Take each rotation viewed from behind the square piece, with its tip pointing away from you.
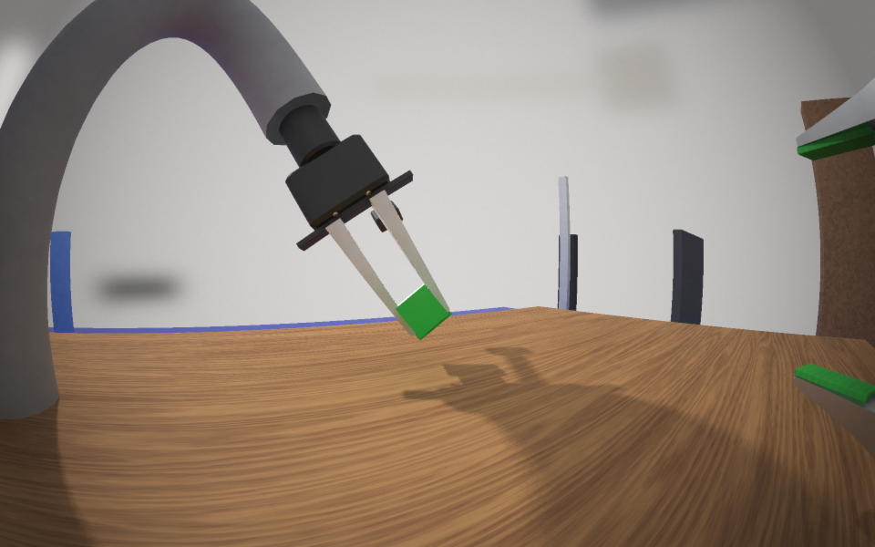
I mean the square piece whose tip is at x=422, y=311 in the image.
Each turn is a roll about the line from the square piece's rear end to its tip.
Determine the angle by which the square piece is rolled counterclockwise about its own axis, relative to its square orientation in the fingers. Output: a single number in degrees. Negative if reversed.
-6

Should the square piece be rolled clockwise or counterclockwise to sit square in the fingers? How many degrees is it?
6° counterclockwise
